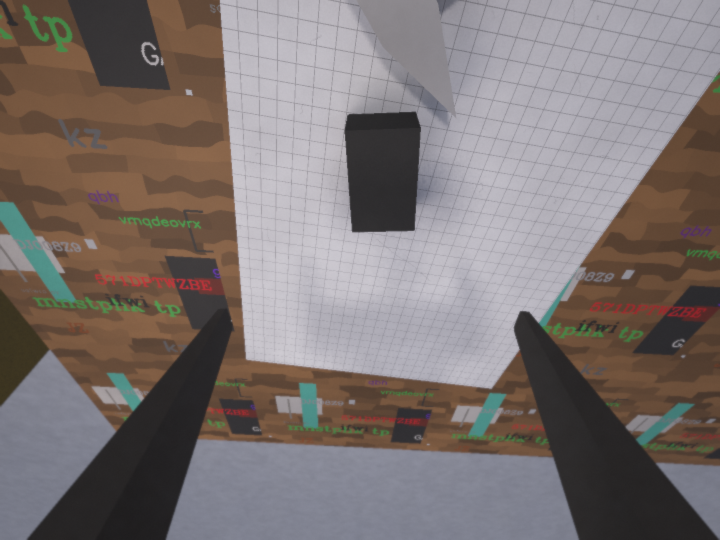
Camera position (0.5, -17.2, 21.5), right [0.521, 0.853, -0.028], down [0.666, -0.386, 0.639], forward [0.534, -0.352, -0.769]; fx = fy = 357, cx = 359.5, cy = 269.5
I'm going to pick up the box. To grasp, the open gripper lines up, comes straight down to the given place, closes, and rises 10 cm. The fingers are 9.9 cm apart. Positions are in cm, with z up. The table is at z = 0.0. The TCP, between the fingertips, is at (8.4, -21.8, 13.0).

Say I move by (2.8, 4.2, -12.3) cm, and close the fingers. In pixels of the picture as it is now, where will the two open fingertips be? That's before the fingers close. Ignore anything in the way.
(373, 173) and (536, 172)

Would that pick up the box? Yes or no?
No

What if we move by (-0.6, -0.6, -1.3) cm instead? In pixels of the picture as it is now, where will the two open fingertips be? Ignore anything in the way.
(218, 287) and (484, 288)

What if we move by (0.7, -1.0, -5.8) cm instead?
(261, 245) and (462, 245)

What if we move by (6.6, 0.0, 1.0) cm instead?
(333, 425) and (569, 429)

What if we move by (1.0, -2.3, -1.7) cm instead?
(220, 319) and (456, 322)
